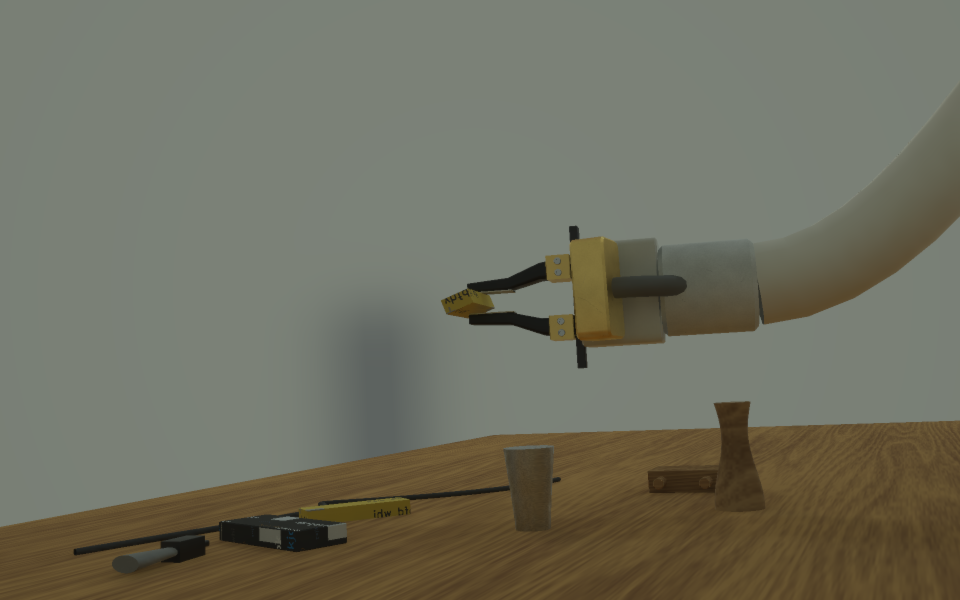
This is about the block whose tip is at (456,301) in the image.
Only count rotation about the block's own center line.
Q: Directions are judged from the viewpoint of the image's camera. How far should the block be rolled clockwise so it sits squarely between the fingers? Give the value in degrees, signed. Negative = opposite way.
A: 20

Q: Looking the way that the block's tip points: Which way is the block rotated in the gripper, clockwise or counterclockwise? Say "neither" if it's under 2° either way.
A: clockwise

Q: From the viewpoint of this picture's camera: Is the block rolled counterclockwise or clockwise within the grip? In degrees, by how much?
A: 20° counterclockwise

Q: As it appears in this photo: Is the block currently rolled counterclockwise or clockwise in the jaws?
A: counterclockwise
